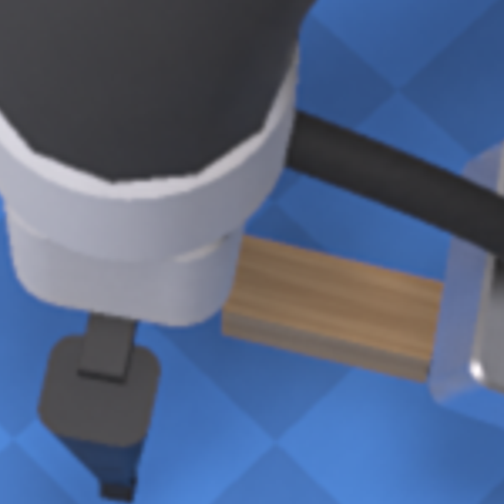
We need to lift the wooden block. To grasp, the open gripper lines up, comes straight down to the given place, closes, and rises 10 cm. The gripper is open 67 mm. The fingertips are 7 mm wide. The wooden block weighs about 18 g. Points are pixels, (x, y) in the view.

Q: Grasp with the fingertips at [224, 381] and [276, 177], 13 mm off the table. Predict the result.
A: It's held firmly, and lifts cleanly.
